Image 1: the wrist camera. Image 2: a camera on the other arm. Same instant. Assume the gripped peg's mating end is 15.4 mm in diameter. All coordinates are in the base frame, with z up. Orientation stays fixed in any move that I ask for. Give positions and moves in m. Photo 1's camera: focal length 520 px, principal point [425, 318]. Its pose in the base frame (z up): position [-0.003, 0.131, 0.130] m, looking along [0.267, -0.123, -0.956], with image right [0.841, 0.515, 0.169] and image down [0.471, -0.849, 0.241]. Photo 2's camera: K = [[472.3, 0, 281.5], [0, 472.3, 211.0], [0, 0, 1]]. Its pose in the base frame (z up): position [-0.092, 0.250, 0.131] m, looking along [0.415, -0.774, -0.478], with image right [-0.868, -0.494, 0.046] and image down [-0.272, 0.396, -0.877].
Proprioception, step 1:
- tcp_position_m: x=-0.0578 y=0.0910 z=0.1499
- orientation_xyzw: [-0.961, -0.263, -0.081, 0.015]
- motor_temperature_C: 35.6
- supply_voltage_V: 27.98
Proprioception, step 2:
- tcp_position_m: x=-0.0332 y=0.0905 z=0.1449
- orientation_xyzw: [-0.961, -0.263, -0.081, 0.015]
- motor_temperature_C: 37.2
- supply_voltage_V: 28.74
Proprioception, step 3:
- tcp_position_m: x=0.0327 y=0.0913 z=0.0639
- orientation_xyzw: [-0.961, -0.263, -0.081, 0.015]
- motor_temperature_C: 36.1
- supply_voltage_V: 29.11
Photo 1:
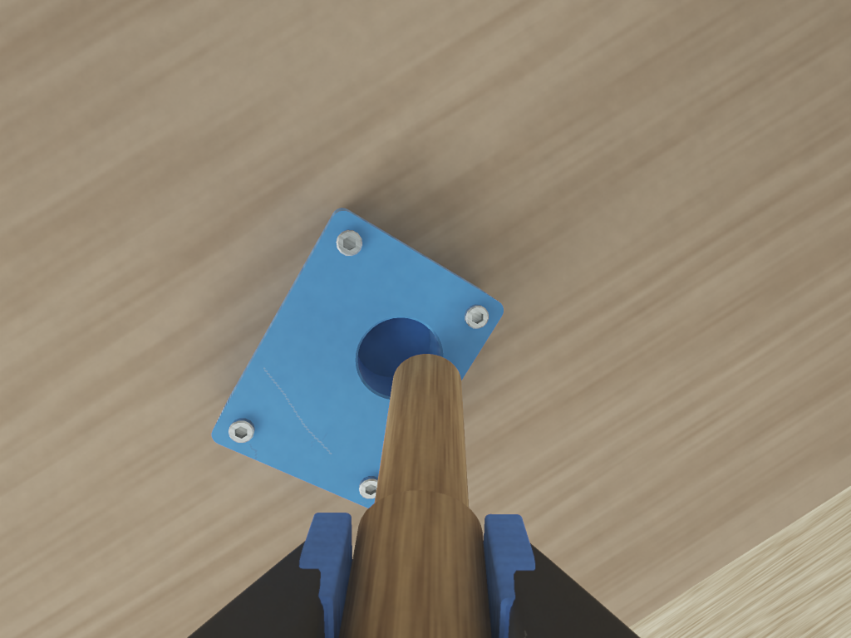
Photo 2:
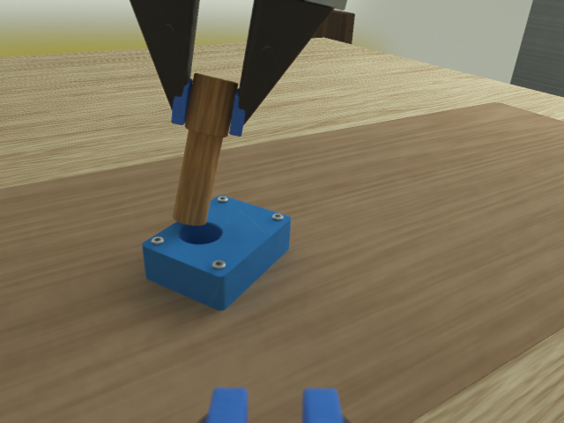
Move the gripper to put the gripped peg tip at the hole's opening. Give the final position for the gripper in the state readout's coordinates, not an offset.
x=0.0254 y=0.0925 z=0.0599
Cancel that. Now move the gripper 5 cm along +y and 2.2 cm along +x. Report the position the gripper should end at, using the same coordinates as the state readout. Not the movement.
x=0.0547 y=0.1413 z=0.0639
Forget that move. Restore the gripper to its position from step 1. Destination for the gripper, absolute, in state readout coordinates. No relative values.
x=-0.0578 y=0.0910 z=0.1499
